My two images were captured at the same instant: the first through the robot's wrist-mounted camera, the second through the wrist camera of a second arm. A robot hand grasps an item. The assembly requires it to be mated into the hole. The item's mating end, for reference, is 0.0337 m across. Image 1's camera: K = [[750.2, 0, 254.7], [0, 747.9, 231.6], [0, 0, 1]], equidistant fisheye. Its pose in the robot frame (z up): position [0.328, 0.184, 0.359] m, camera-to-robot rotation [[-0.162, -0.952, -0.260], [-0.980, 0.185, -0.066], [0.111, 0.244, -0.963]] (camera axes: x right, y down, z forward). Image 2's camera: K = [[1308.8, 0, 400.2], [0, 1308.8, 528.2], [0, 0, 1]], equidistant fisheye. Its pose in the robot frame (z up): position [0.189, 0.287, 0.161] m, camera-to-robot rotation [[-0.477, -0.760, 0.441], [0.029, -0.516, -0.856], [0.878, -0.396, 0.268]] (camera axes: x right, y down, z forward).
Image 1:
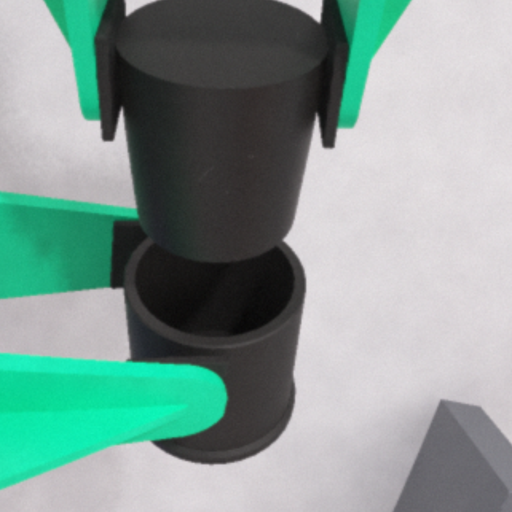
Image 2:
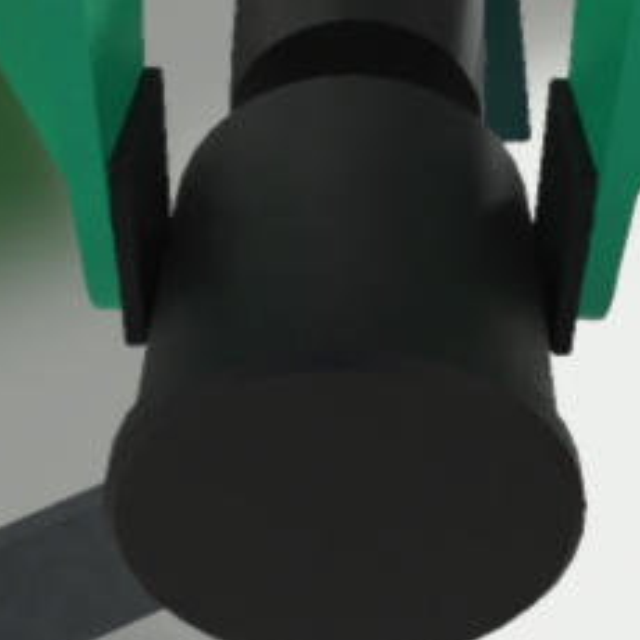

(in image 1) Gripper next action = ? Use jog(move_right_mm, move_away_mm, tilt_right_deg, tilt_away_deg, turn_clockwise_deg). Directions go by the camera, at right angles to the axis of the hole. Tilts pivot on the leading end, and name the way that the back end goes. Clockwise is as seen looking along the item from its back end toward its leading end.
jog(0.1, 0.1, 0, 0, 0)
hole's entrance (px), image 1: (214, 276)
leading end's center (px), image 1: (216, 207)
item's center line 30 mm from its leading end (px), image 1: (220, 74)
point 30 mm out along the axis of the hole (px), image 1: (218, 163)
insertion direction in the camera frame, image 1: [-0.06, 0.74, 0.67]
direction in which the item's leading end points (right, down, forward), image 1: [-0.06, 0.74, 0.67]
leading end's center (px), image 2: (355, 130)
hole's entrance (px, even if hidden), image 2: (352, 226)
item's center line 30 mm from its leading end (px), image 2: (359, 15)
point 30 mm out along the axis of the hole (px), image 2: (356, 86)
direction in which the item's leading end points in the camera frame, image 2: [0.01, 0.77, -0.64]
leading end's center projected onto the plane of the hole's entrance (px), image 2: (352, 225)
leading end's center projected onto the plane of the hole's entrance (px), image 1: (214, 276)
